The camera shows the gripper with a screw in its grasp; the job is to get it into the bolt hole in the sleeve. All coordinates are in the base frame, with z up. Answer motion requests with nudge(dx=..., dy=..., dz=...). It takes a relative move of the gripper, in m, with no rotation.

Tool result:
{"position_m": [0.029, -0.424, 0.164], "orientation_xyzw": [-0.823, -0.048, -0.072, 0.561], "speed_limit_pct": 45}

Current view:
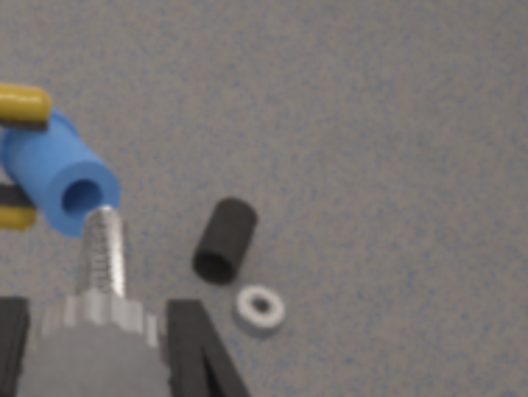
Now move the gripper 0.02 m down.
nudge(dx=0.000, dy=0.000, dz=-0.020)
